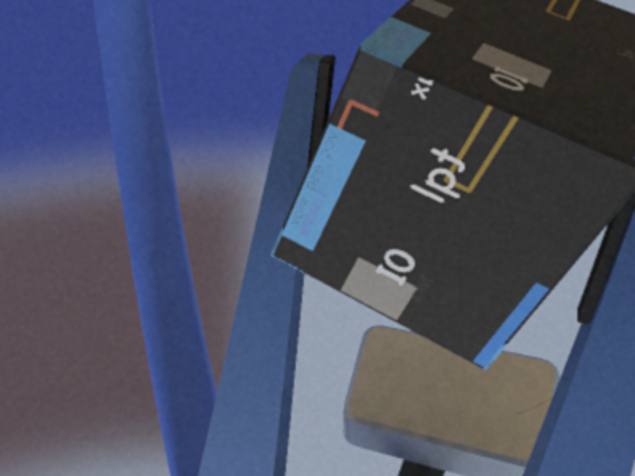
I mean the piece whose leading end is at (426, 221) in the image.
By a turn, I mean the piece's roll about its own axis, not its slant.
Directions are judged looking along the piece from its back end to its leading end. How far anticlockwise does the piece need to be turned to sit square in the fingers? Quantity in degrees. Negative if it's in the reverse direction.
-17
